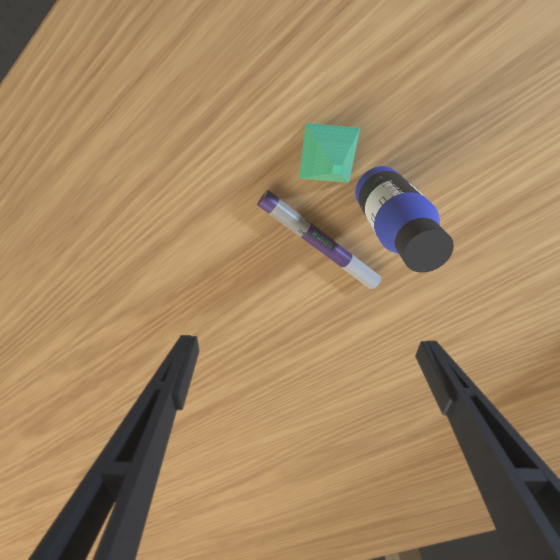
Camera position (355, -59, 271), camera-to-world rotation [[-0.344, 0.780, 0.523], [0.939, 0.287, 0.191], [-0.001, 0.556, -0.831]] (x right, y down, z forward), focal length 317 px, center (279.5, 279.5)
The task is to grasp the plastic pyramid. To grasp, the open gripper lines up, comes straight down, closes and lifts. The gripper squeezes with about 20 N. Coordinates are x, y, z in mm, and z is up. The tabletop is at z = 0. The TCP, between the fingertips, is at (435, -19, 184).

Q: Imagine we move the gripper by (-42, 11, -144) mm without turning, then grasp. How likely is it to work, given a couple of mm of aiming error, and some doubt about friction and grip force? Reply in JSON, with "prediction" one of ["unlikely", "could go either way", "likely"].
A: {"prediction": "could go either way"}

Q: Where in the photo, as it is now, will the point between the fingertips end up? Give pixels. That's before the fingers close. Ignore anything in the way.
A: (331, 158)

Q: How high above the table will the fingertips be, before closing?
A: 41 mm
